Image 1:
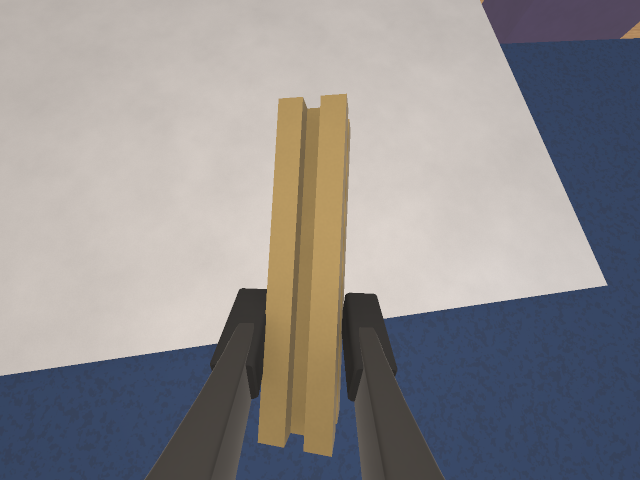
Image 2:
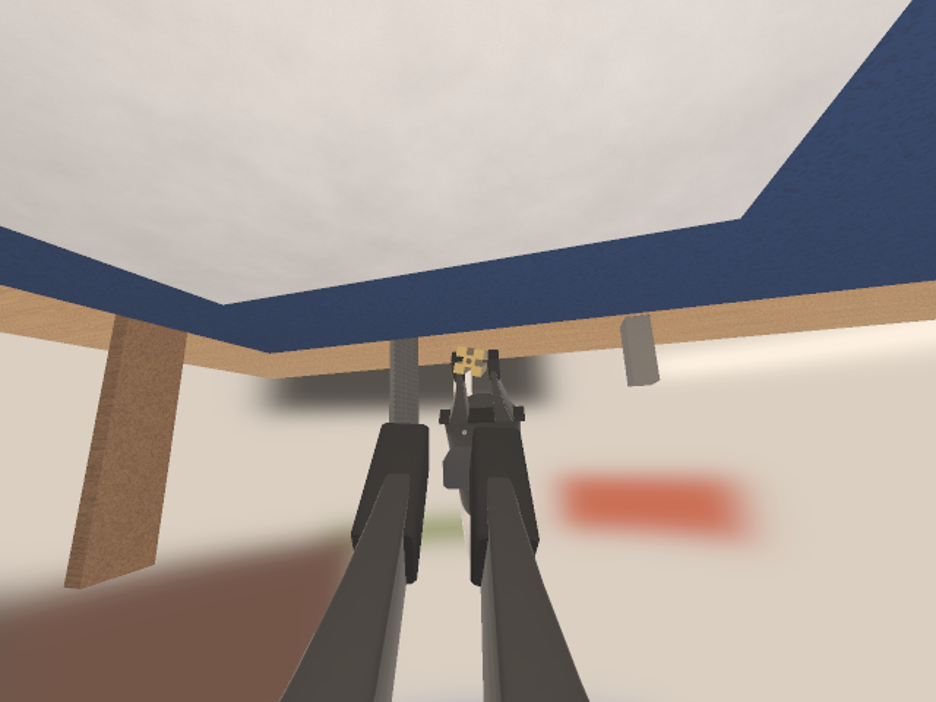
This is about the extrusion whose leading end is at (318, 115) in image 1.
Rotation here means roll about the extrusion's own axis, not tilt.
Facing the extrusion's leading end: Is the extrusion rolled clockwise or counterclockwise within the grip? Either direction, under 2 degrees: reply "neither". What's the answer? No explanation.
clockwise
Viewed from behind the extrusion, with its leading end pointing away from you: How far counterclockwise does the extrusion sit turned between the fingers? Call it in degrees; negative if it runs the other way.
12
